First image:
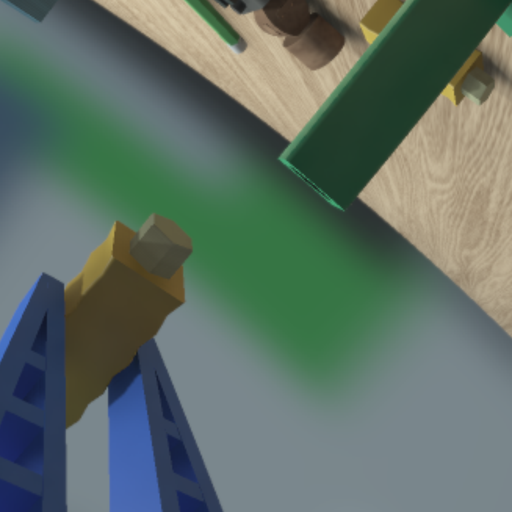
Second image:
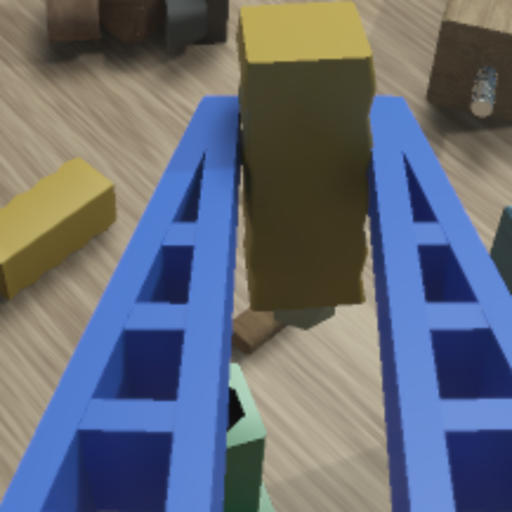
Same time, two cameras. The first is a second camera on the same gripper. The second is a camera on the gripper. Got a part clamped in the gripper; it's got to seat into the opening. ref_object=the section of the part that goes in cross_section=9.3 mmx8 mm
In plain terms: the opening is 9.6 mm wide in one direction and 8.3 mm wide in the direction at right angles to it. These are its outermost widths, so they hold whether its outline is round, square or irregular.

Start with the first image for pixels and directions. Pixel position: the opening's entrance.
[310, 183]
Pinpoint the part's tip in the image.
[173, 231]
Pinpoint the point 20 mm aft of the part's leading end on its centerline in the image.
[103, 316]
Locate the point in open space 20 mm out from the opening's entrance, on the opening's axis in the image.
[231, 277]
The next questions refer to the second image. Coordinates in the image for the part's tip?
[302, 307]
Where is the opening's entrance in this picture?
[213, 408]
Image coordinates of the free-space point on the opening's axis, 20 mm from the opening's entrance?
[214, 329]
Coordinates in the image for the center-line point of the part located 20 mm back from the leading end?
[302, 185]
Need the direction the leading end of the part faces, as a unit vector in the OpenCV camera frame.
[0.00, 0.82, 0.57]
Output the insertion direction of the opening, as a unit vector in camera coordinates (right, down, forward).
[-0.07, 0.70, 0.71]
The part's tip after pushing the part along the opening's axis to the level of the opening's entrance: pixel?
[291, 388]
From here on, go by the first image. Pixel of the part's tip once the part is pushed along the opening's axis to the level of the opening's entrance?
[252, 134]
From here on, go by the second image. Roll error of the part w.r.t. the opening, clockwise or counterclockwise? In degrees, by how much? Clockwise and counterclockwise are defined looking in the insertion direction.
15° clockwise
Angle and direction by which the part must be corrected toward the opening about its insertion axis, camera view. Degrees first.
15° counterclockwise
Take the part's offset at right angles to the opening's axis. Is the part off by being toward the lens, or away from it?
Away from the lens, 4 mm.
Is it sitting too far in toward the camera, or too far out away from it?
Too far out away from it
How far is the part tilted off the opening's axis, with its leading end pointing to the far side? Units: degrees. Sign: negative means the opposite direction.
-10
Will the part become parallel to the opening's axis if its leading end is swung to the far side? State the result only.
yes
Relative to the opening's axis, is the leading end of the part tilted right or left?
right
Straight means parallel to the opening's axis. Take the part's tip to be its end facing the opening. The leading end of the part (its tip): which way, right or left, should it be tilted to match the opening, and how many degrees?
Left, 4°
